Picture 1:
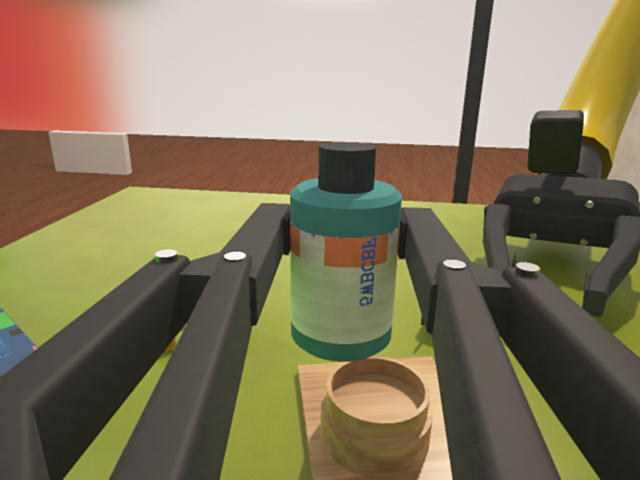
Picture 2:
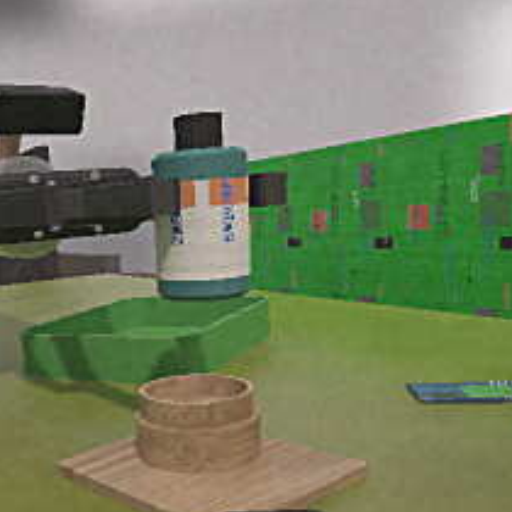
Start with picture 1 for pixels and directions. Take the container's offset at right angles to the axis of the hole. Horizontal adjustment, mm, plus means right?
14.0 mm
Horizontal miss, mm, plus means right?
-14.0 mm
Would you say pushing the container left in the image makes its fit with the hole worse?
Yes
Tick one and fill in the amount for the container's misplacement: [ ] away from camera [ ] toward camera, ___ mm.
Toward camera, 13.9 mm
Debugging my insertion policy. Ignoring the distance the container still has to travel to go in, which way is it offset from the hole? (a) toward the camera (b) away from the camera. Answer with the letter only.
a
